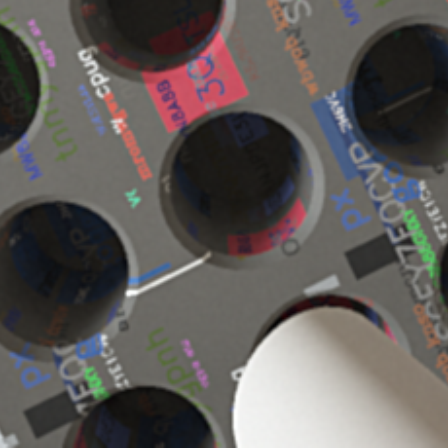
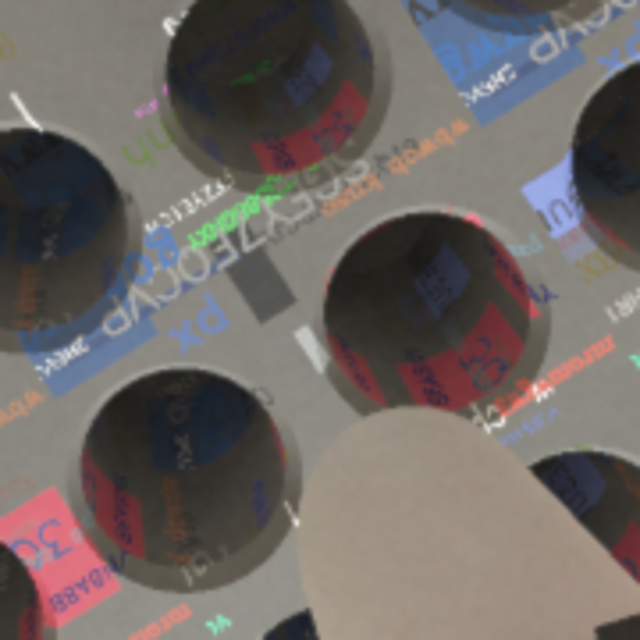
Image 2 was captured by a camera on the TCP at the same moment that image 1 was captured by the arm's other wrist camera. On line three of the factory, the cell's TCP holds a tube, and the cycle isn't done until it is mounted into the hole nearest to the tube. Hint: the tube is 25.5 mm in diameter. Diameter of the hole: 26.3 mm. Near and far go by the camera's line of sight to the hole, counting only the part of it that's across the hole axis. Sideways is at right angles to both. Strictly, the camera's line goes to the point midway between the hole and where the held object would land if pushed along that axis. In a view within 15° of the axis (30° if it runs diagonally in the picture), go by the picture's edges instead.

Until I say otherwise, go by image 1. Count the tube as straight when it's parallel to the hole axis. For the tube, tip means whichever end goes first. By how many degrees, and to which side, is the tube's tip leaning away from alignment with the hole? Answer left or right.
17.5 degrees, left

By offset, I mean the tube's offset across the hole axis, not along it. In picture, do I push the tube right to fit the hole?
Yes

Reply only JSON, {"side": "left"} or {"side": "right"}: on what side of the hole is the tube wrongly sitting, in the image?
{"side": "left"}

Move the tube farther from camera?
Yes

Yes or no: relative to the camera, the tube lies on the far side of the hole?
No

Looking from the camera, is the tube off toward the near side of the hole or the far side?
Near side
